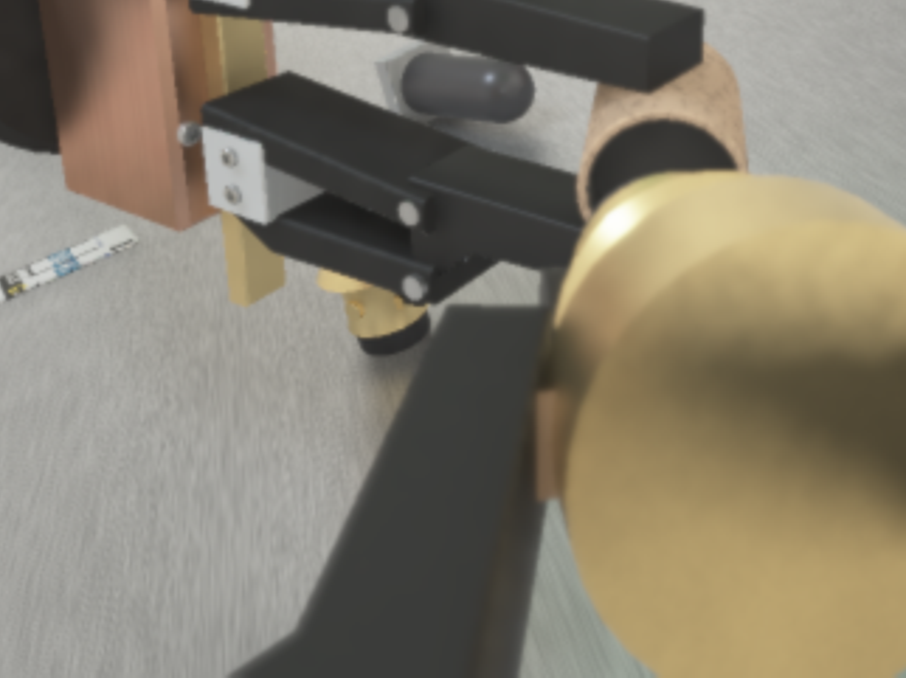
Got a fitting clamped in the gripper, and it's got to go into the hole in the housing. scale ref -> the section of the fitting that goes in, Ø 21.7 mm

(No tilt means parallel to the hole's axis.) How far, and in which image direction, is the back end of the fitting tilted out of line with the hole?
13.1° to the right

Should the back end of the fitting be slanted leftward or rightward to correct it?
It should be slanted leftward.

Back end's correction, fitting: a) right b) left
b

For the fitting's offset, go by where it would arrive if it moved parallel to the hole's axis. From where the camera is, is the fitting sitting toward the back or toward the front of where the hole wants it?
front

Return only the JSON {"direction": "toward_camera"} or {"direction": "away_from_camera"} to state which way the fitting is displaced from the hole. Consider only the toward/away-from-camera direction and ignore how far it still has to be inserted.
{"direction": "toward_camera"}

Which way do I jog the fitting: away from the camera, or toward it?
away

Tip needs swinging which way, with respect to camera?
Toward the camera.
